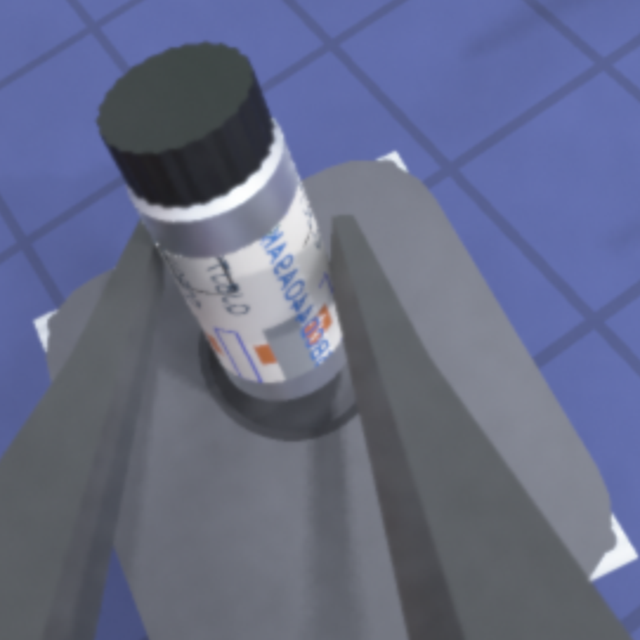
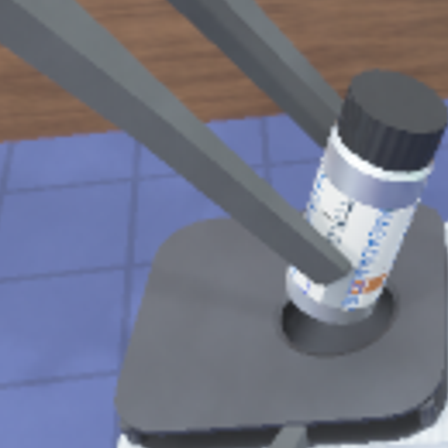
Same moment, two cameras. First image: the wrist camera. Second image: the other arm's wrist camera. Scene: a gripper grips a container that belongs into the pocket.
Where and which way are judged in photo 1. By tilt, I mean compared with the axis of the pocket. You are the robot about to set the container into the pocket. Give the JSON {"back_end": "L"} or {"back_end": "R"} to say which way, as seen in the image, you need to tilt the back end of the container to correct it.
{"back_end": "R"}

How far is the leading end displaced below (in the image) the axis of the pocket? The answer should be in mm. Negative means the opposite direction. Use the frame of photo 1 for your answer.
+1.3

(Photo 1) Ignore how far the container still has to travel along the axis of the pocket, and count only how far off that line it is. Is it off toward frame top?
No

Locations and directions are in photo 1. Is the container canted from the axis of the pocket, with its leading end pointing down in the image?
Yes

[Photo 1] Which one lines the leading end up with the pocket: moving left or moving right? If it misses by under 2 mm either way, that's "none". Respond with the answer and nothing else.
none
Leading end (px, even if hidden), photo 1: [289, 347]
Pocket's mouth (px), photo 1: [290, 346]
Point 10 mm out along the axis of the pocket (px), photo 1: [288, 335]
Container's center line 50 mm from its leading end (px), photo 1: [209, 174]
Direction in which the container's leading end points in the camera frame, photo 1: [0.33, 0.68, 0.66]
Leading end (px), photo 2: [329, 295]
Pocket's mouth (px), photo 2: [336, 309]
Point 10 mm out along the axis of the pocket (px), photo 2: [329, 285]
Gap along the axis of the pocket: 5.6 mm
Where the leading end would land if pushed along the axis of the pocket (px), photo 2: [332, 308]
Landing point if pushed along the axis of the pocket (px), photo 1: [290, 353]

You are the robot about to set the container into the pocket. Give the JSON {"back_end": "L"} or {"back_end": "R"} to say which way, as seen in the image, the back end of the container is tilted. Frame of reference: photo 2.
{"back_end": "R"}

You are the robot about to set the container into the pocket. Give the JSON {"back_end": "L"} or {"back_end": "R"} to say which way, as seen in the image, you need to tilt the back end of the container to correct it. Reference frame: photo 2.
{"back_end": "L"}

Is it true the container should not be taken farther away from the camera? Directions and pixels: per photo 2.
Yes

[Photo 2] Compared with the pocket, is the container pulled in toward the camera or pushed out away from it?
Pushed out
